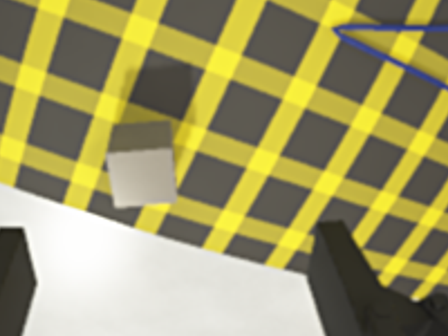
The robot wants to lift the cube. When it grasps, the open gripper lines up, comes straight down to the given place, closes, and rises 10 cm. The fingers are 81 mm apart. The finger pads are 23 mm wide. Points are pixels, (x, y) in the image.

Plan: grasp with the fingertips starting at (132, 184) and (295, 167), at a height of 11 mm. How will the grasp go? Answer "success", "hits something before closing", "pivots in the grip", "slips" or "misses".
hits something before closing
